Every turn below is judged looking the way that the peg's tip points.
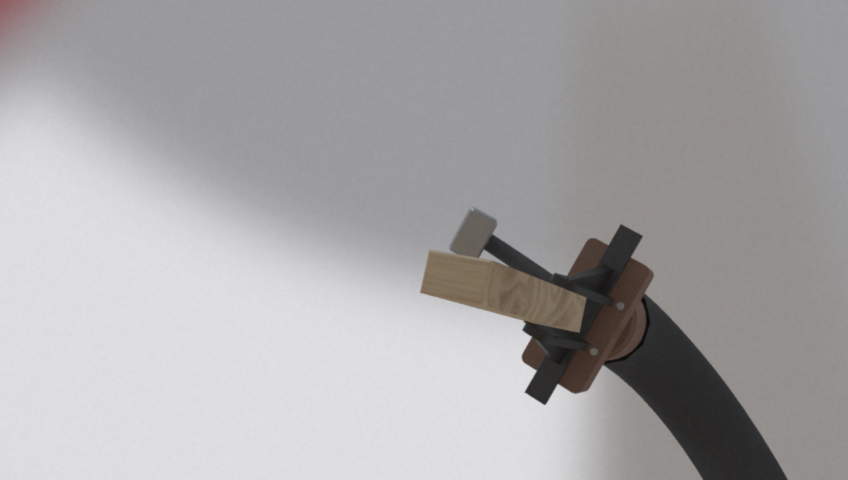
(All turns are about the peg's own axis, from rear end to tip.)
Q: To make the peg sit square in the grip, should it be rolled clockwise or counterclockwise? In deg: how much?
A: counterclockwise, 19°
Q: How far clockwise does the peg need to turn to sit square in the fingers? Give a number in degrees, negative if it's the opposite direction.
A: -19
